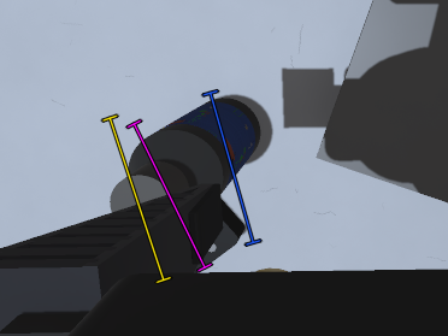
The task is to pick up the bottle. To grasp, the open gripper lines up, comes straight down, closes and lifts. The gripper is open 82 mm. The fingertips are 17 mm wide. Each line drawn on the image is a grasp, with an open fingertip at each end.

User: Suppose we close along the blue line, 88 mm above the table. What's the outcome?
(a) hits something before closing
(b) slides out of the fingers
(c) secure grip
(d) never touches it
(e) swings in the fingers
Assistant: d
